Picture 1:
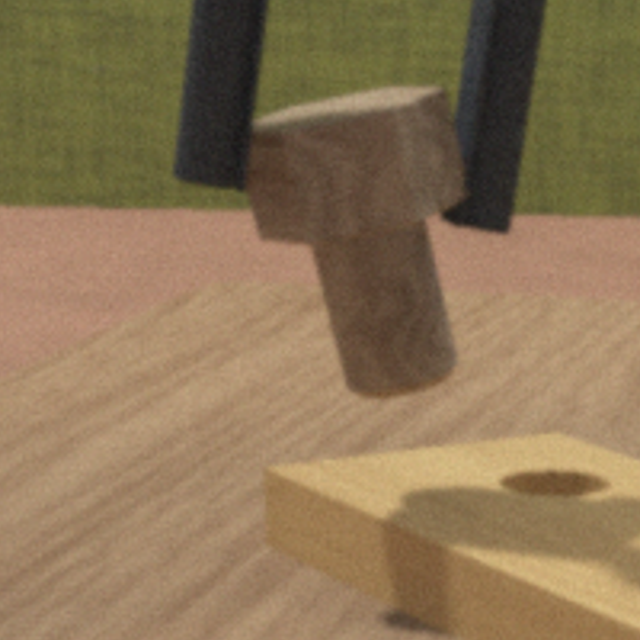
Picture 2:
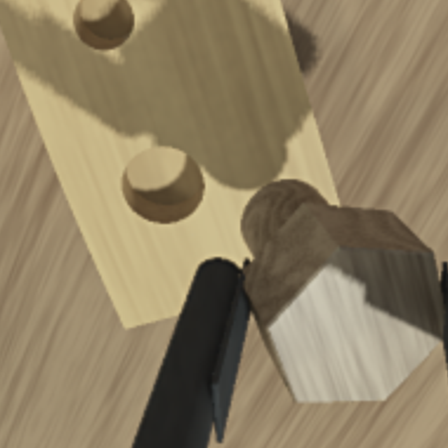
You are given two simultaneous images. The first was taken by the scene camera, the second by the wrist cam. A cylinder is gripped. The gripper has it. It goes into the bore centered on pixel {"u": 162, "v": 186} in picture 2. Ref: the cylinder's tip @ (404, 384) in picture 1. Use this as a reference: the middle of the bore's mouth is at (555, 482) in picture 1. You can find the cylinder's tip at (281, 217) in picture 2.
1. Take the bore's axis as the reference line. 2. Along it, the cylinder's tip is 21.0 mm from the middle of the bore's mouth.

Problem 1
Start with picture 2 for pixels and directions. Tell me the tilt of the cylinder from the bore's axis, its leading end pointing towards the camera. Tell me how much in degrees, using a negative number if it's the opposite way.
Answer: 0
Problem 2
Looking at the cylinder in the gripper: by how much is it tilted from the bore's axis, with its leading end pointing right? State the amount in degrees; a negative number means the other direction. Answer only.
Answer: -13
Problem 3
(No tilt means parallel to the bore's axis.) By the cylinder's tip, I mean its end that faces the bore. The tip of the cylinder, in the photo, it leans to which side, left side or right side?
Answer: left
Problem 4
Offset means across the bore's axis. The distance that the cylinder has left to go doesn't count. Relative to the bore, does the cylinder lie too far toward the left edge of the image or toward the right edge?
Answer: It lies too far toward the right edge.
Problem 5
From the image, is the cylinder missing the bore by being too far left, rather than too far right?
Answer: No
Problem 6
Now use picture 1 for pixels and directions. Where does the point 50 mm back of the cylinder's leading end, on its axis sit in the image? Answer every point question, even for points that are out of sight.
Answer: (341, 122)
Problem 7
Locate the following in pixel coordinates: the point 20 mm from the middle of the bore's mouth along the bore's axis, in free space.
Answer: (556, 383)
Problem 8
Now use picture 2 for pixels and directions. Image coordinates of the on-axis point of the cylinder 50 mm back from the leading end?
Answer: (359, 323)
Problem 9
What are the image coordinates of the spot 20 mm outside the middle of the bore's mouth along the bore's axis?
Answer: (158, 218)
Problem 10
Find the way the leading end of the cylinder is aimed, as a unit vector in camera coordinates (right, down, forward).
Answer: [-0.35, -0.28, 0.89]
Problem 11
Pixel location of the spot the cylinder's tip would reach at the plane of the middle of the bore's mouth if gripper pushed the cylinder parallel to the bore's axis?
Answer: (275, 183)
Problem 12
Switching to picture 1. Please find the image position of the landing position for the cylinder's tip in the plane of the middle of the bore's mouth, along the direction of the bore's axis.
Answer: (406, 490)
